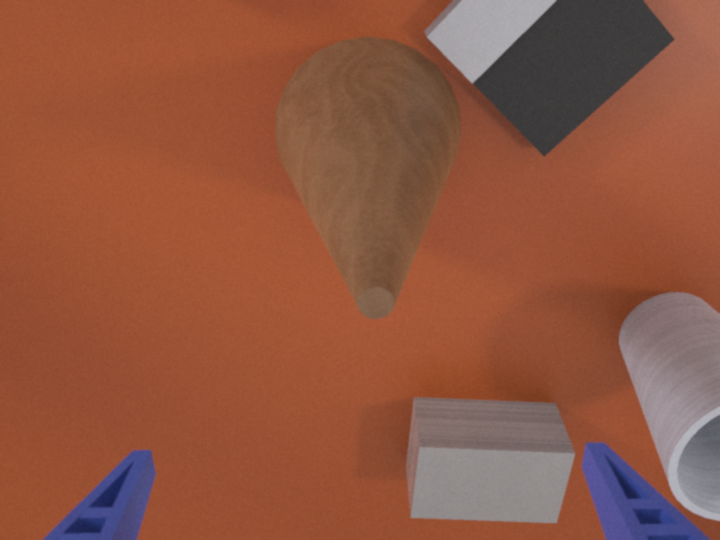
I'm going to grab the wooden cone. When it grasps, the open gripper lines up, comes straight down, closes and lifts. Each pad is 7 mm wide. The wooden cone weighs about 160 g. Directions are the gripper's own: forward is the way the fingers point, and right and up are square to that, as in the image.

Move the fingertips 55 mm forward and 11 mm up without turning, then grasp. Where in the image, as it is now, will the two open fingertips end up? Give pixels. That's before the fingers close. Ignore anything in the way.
(200, 283) and (531, 277)

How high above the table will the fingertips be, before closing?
129 mm

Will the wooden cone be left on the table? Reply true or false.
false

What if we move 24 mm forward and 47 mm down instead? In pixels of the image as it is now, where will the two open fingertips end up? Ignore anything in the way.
(203, 529) and (535, 523)

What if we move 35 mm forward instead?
(189, 361) and (543, 355)

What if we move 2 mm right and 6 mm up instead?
(159, 440) and (597, 433)

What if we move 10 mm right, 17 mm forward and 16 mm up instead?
(206, 350) and (615, 343)

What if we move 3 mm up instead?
(151, 450) and (585, 442)

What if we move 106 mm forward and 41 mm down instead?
(244, 341) and (486, 336)

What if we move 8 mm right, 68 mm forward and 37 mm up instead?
(227, 178) and (560, 172)
